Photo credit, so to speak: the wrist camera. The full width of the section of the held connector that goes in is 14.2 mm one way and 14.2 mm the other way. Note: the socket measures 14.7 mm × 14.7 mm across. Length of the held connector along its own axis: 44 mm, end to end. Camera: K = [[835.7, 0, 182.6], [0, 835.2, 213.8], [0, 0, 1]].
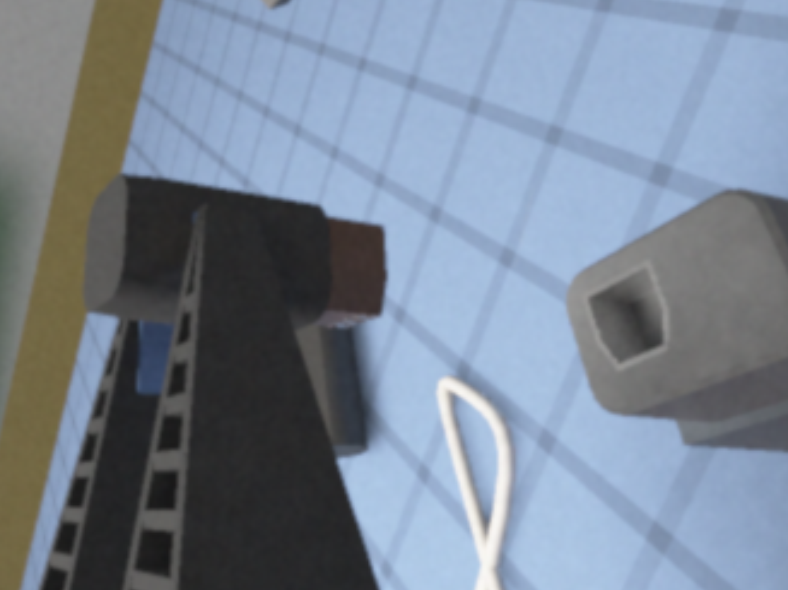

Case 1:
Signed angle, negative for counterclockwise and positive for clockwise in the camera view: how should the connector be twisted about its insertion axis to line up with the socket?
-11°
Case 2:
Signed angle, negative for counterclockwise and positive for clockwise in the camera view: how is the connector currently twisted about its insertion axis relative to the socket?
11°
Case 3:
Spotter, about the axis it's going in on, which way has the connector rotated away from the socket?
Clockwise
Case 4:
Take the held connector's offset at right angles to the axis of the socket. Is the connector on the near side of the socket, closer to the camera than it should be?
Yes
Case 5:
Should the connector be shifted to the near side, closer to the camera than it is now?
No
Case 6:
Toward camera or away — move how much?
2 mm away from the camera.
